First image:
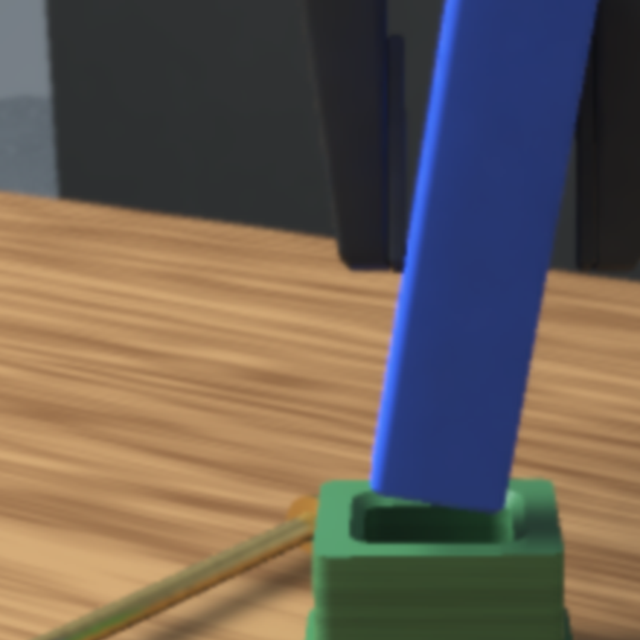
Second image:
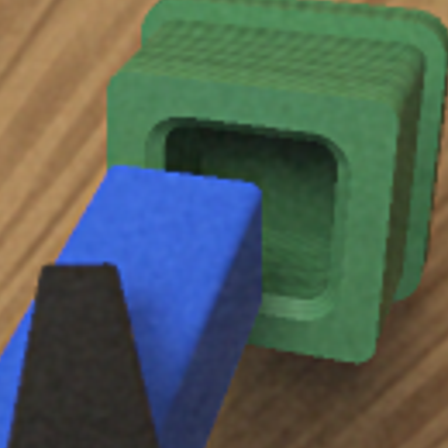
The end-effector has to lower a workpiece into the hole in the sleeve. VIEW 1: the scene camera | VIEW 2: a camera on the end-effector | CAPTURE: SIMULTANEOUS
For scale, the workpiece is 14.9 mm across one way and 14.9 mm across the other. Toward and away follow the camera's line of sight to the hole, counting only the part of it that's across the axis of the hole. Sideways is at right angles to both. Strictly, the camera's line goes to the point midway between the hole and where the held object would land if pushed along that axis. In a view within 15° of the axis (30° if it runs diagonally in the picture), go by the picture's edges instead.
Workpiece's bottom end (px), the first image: [436, 487]
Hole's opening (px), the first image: [437, 515]
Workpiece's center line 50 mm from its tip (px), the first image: [513, 38]
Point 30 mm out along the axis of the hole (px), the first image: [435, 256]
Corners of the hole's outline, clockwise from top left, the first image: [364, 493], [509, 492], [515, 539], [361, 540]
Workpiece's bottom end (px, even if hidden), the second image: [187, 234]
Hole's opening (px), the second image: [242, 220]
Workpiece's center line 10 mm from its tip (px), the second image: [156, 298]
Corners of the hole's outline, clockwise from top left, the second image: [159, 128], [336, 151], [323, 310], [157, 283]
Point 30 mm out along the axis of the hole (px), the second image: [146, 381]
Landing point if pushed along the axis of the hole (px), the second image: [201, 213]
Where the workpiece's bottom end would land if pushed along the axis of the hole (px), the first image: [436, 527]
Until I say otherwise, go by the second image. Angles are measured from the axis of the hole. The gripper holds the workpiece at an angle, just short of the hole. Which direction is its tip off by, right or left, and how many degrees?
Left, 4.9 degrees
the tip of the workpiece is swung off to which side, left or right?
left
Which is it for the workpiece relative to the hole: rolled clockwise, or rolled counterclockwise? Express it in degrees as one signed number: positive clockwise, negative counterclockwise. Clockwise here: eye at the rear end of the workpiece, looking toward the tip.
0.0
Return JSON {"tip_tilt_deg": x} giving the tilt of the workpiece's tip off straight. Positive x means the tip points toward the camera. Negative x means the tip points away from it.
{"tip_tilt_deg": 8.6}
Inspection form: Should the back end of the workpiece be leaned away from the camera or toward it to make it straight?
The back end should be leaned 8.6° toward the camera.
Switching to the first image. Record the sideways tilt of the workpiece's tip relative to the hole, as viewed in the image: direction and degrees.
Left, 9.9°
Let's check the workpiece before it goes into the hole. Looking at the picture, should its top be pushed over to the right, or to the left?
Left
